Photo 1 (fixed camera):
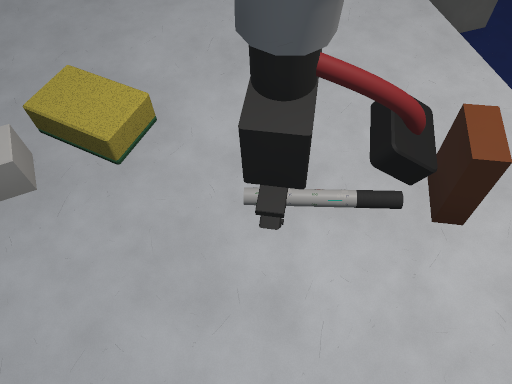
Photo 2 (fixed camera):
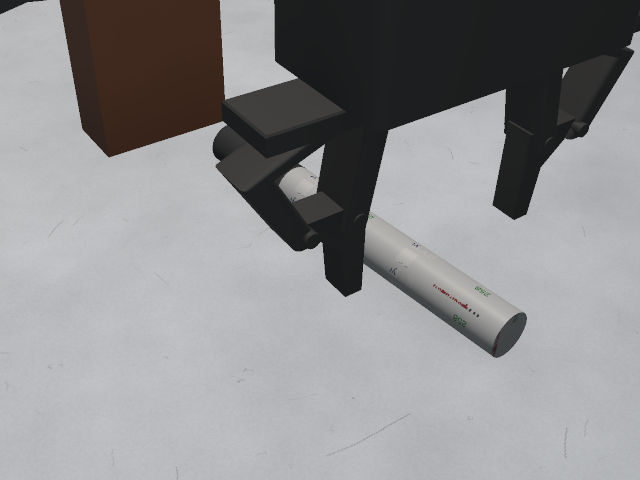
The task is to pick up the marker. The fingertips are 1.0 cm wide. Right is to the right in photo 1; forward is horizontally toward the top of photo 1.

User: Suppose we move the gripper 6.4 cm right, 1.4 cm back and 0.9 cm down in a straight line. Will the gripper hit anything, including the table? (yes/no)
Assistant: yes
